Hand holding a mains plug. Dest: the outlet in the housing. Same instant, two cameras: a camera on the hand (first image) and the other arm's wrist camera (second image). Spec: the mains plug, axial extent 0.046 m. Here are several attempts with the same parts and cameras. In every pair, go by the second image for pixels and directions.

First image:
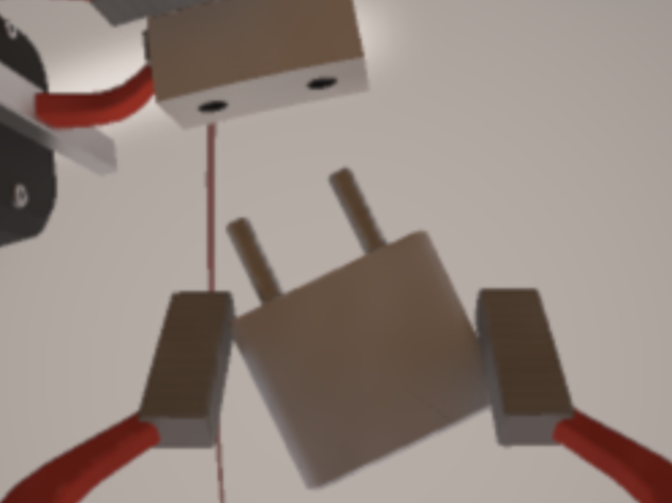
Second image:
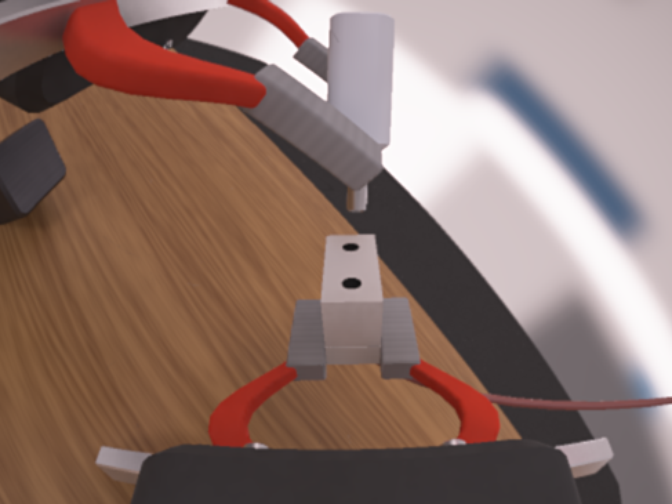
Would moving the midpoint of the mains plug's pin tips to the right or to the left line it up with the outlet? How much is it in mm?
left, 2.0 mm
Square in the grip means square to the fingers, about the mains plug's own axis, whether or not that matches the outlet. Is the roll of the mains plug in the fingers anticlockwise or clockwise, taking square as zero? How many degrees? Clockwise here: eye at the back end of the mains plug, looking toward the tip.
clockwise, 1 deg
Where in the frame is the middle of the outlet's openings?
(351, 263)
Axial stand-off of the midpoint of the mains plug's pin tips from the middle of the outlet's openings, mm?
18.0 mm

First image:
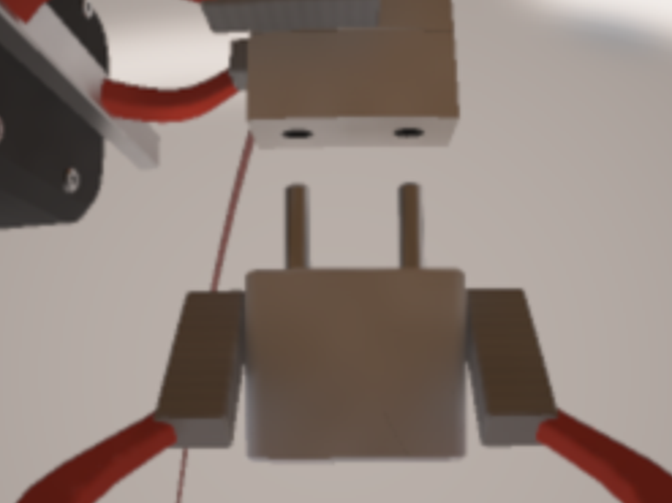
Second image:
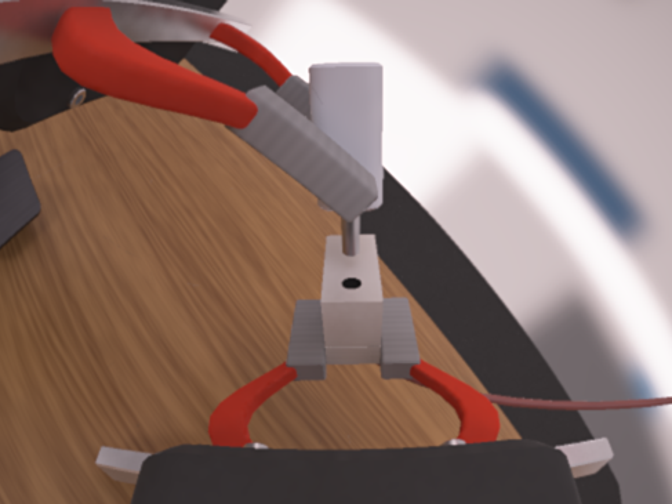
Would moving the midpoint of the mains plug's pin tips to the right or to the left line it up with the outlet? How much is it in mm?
0.0 mm
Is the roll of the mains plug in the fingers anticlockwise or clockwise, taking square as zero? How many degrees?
0 deg
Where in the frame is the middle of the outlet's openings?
(351, 263)
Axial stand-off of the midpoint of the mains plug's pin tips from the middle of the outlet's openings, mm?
9.4 mm

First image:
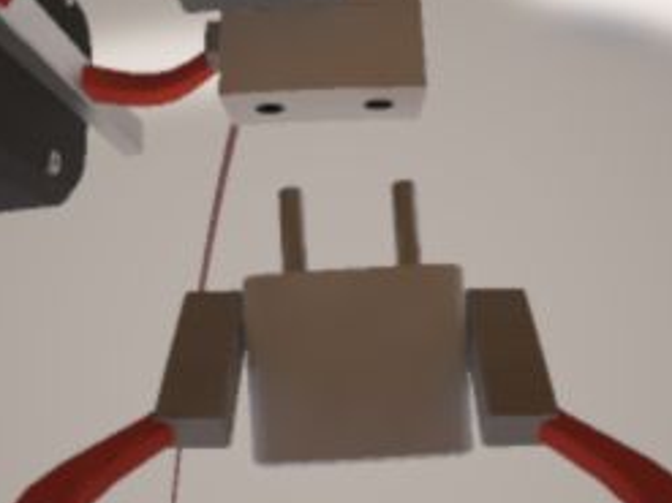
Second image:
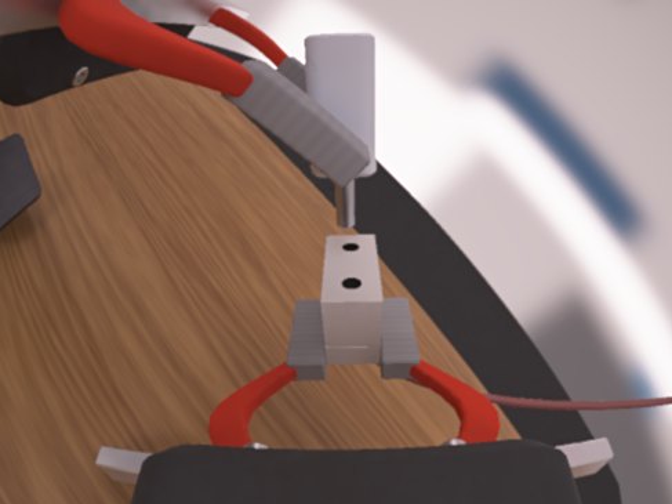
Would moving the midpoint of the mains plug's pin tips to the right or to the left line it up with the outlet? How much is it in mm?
right, 1.2 mm
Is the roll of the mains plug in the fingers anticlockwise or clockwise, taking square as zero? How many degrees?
0 deg
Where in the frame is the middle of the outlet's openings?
(351, 263)
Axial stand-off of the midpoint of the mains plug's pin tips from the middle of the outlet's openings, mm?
15.0 mm
